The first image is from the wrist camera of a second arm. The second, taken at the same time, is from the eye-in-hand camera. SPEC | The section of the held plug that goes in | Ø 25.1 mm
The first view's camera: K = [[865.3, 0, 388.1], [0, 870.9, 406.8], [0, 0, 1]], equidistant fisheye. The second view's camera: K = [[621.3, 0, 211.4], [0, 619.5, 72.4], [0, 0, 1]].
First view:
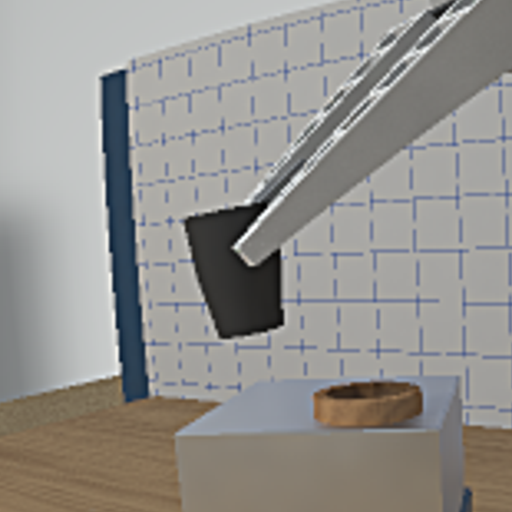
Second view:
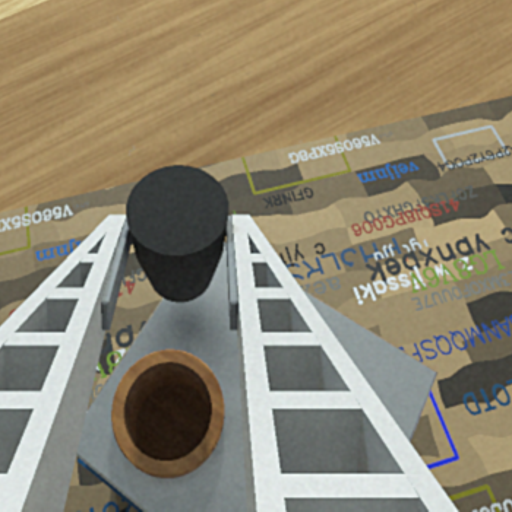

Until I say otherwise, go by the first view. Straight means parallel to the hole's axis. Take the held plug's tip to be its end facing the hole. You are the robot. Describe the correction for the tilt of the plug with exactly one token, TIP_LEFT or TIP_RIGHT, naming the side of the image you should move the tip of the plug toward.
TIP_LEFT
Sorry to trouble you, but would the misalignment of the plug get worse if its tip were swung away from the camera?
Yes
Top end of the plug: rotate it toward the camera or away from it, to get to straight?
Away
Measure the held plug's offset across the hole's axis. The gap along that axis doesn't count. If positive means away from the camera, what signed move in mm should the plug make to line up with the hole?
+7 mm
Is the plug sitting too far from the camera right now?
No
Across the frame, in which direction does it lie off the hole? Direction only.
left
